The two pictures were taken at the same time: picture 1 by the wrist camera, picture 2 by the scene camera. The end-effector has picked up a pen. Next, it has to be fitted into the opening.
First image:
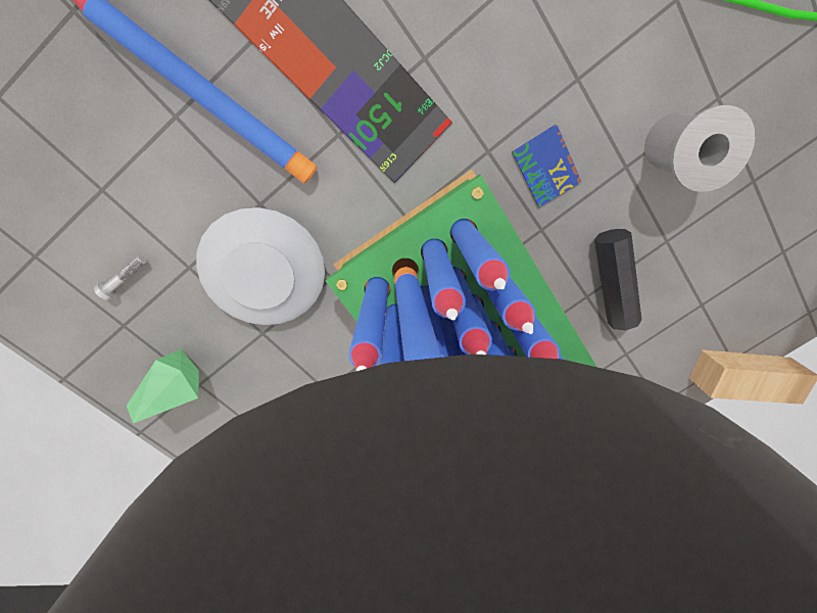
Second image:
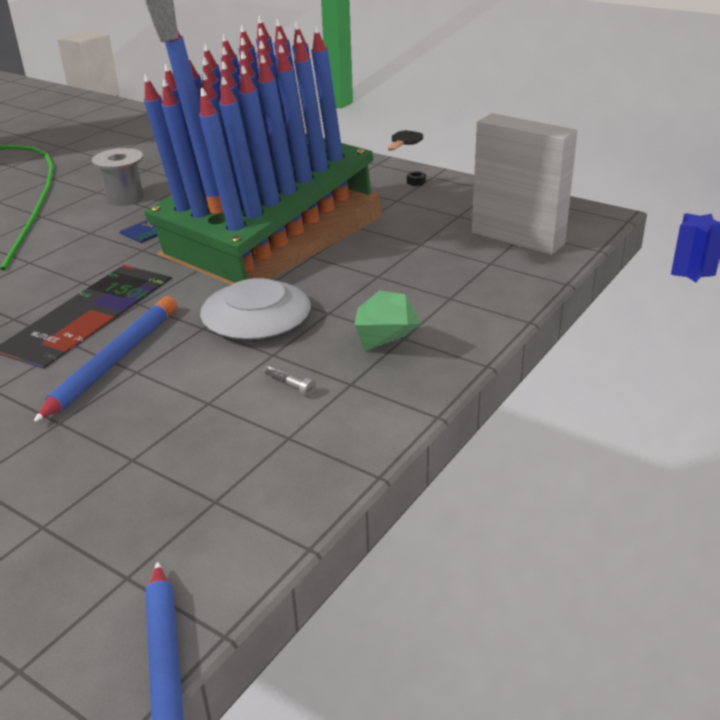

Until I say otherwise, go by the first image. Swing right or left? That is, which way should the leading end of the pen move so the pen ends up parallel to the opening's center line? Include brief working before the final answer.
Leading end at (405, 277)
50 mm back along its center line: (413, 315)
If it were straight, that would be at (406, 315)
The difference has a component of 7.5 px right
At about 2.87 px/mm, that's 7.5 / 2.87 = 2.6 mm
Its back end leans asin(2.6 / 50) = 3° that way, so its leading end points left
Answer: Right

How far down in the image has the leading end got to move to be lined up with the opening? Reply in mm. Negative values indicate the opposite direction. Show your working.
Leading end at (405, 277), opening at (405, 271)
Gap along the axis ≈ 5.2 mm
Pushed straight in, it lands at (405, 274)
Its miss has a component of 3.8 px down in the image
Scale that way ≈ 2.11 px/mm
Offset = 3.8 / 2.11 = 1.8 mm
Answer: -1.8

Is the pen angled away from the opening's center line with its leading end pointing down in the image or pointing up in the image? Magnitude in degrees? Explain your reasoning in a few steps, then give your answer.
Leading end at (405, 277)
50 mm back along its center line: (413, 315)
If it were straight, that would be at (406, 315)
The difference has a component of 0.1 px up in the image
At about 2.7 px/mm, that's 0.1 / 2.7 = 0.0 mm
Its back end leans asin(0.0 / 50) = 0° that way
Answer: 0°
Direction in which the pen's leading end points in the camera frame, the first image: [-0.06, -0.32, 0.95]
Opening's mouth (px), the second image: (217, 219)
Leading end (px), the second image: (218, 210)
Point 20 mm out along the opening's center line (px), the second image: (210, 190)
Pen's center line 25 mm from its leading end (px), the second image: (209, 173)
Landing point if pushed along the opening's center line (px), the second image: (220, 218)
